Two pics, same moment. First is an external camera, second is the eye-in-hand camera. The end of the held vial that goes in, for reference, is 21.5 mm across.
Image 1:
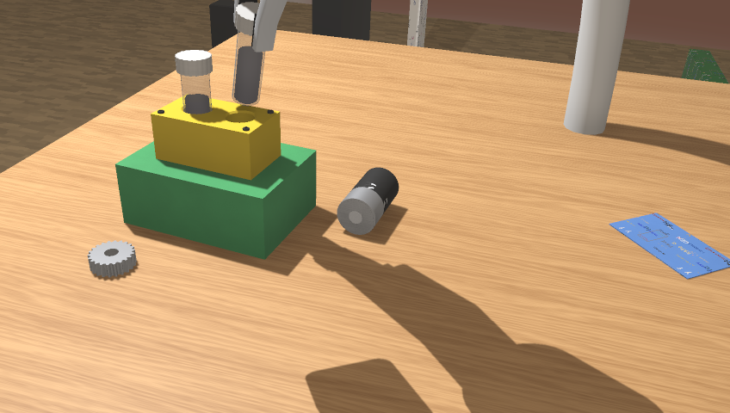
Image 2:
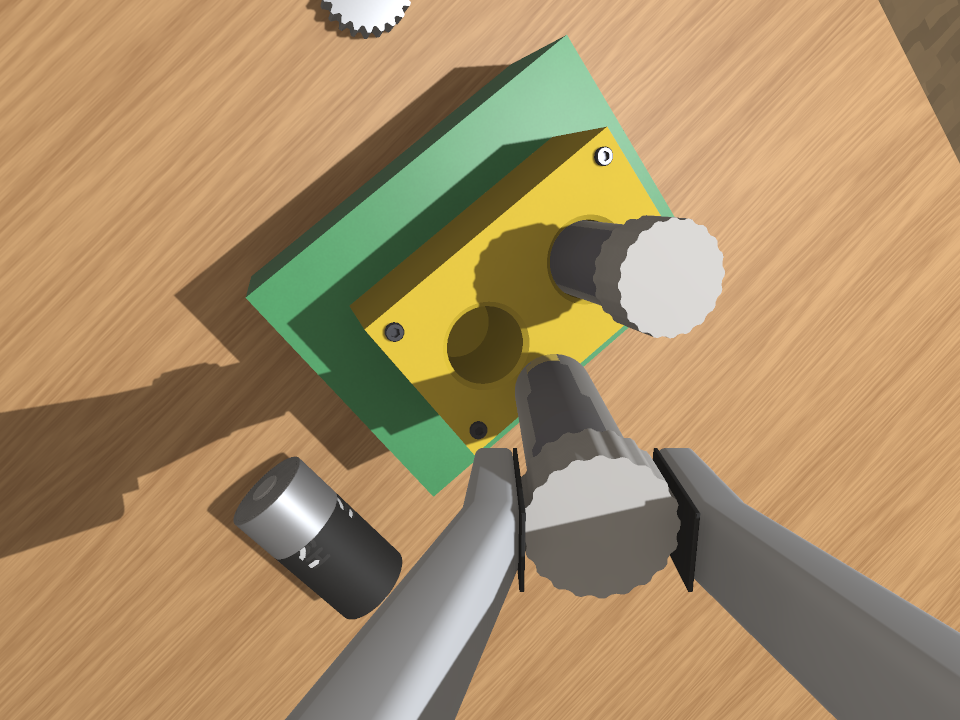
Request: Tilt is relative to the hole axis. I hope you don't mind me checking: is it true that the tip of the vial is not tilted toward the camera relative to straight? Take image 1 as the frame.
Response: Yes

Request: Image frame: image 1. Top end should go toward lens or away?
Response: away

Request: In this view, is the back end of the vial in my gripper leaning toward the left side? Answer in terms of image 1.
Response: No

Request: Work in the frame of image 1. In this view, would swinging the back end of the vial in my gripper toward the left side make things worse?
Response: No

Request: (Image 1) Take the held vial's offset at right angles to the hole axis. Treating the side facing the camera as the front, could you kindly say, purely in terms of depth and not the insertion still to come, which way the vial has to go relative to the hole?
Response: Toward the front

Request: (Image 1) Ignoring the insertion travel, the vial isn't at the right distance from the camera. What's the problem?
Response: It's too far from the camera.

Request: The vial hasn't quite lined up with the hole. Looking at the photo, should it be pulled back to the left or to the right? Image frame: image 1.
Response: It should be pulled back to the left.

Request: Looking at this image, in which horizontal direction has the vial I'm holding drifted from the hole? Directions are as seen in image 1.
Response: To the right.

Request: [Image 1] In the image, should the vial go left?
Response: Yes
